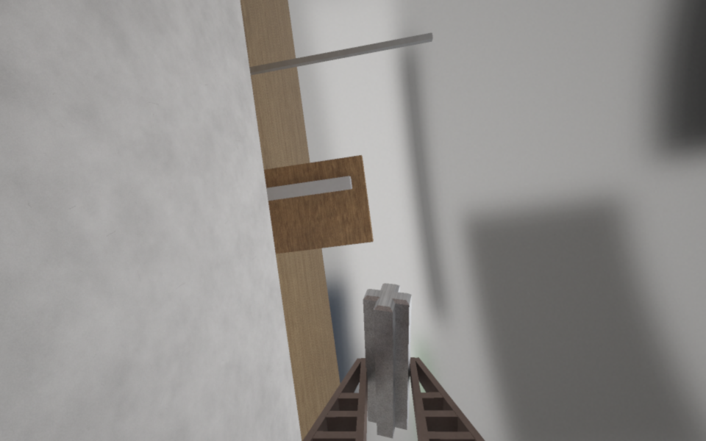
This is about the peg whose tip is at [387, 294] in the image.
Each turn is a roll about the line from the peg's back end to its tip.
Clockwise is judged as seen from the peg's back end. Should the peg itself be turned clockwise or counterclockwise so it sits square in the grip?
Clockwise
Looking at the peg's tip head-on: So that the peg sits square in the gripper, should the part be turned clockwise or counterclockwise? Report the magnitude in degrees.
Counterclockwise, 12 degrees
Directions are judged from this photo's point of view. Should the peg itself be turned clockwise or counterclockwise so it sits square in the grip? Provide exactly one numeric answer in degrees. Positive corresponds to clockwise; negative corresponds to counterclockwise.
-12
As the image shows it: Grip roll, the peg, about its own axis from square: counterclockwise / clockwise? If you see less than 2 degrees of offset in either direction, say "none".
Clockwise
